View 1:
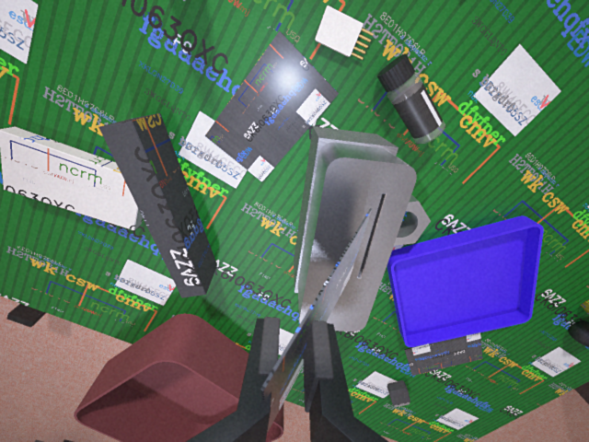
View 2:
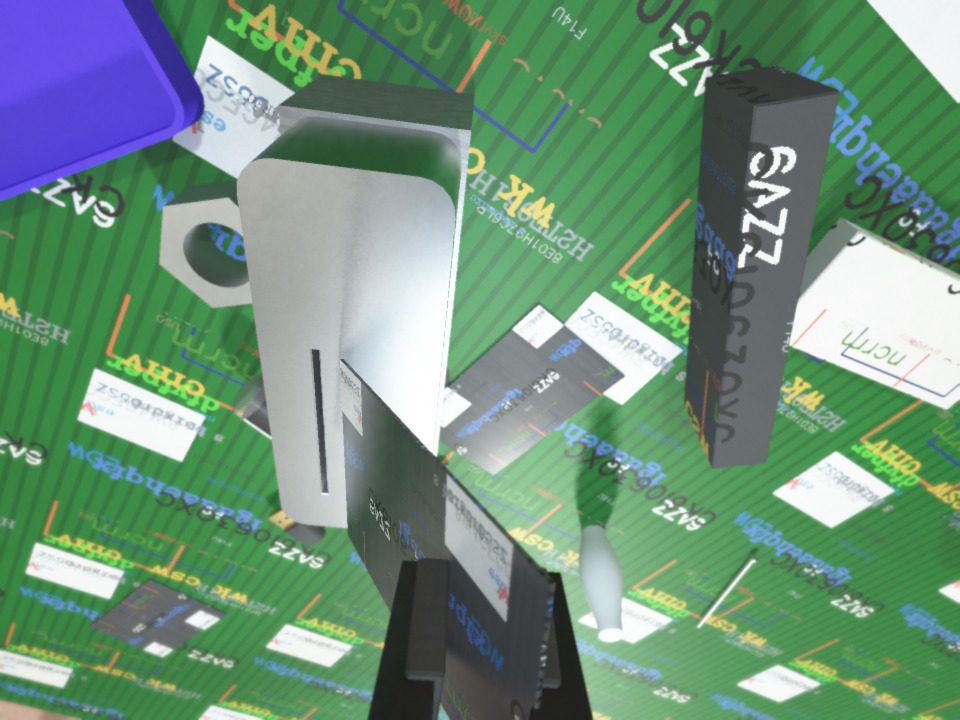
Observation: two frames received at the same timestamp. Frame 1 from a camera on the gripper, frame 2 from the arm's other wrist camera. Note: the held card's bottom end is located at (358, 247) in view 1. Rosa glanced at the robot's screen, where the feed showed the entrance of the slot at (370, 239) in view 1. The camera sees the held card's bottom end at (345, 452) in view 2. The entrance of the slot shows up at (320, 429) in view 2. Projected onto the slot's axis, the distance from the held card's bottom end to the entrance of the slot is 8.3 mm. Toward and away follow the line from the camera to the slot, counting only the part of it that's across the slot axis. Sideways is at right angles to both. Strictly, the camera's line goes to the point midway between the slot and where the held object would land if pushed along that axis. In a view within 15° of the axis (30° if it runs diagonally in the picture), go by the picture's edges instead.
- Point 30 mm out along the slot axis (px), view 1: (388, 273)
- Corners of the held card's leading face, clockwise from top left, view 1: (369, 210), (371, 210), (350, 276), (348, 275)
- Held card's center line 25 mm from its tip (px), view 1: (340, 280)
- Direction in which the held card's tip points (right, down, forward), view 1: [0.51, -0.57, 0.65]
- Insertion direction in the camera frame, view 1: [-0.02, -0.47, 0.88]
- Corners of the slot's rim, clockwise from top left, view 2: (311, 351), (318, 352), (327, 493), (321, 492)
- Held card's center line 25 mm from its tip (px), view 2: (380, 502)
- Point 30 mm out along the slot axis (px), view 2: (289, 517)
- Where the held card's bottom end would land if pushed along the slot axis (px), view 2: (351, 431)
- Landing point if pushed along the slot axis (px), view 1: (355, 239)

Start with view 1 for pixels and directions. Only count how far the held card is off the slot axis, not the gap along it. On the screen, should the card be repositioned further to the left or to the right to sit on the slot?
It should be repositioned further to the right.

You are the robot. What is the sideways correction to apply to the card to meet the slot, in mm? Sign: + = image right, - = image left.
+8 mm

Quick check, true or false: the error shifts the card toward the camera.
True

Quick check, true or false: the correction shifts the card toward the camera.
False

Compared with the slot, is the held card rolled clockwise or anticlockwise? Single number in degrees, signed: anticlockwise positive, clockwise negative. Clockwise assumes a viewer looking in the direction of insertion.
0
